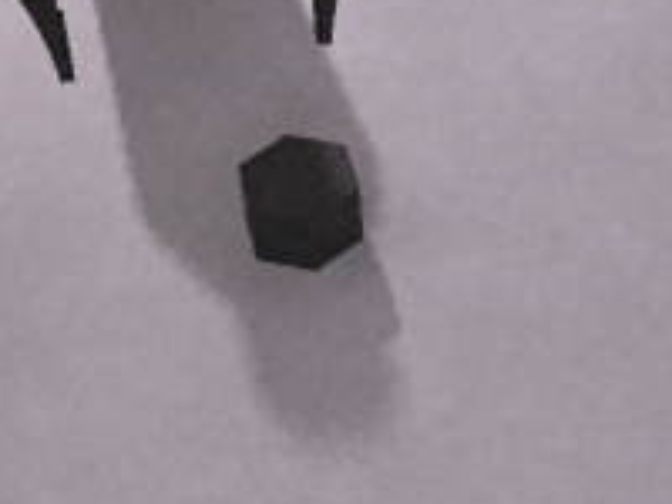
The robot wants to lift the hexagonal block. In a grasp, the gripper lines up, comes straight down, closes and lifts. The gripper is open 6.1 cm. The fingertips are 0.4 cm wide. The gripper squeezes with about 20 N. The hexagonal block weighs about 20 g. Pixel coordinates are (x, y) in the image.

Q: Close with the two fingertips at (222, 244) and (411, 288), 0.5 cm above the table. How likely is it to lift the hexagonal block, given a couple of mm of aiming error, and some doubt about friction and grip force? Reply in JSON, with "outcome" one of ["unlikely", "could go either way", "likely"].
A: {"outcome": "could go either way"}
